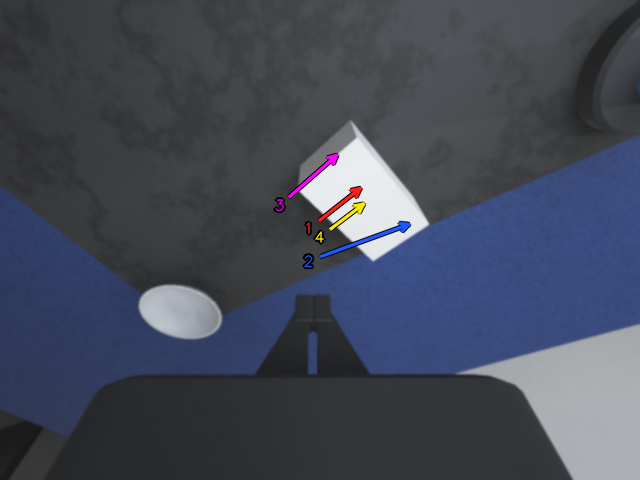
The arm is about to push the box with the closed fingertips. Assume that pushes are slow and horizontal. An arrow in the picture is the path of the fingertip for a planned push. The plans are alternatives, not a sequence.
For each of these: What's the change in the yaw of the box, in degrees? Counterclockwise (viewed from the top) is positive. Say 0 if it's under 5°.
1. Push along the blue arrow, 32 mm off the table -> 39
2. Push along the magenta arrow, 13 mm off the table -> -40
